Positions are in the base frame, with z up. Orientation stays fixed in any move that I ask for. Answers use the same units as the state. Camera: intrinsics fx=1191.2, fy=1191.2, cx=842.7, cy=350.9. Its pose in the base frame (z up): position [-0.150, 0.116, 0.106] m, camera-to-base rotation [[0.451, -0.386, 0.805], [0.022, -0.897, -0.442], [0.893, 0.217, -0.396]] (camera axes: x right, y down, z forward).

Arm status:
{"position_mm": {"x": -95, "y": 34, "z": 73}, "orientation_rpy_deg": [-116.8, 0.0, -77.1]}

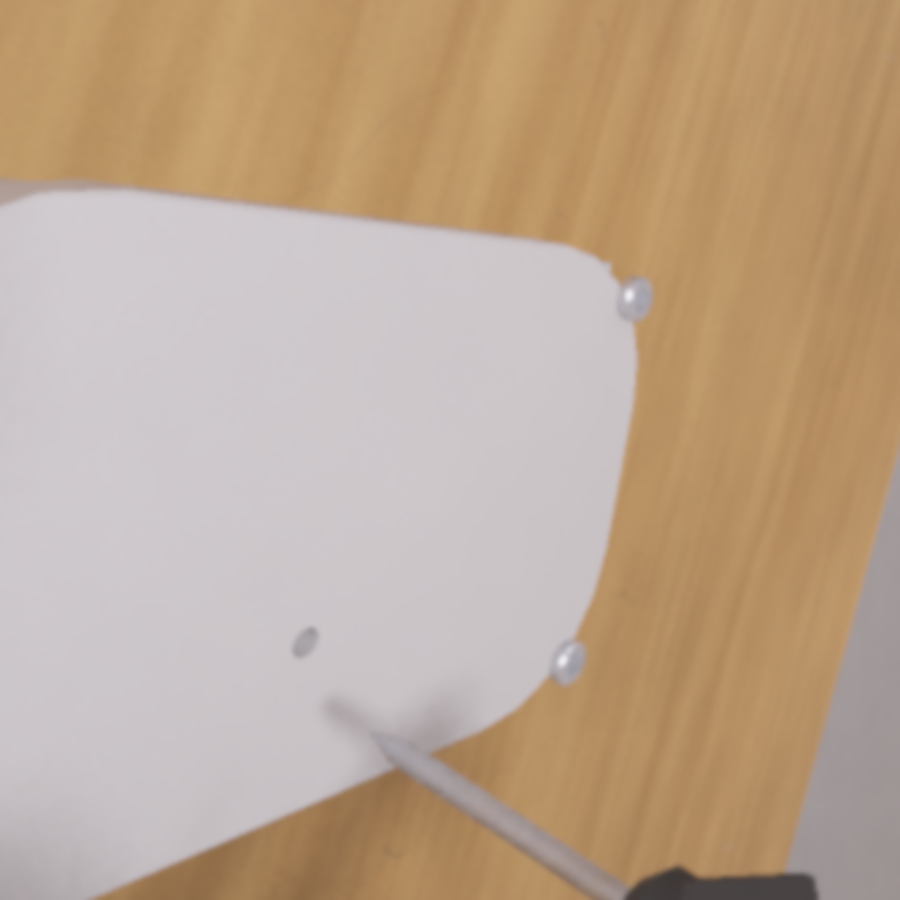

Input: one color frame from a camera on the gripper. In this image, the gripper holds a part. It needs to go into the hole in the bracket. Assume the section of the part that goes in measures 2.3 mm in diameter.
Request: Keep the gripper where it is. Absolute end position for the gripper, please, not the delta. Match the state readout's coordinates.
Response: {"x": -95, "y": 34, "z": 73}
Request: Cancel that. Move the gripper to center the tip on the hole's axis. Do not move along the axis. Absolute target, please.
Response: {"x": -91, "y": 37, "z": 73}
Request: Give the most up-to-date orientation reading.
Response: [-116.8, 0.0, -77.1]
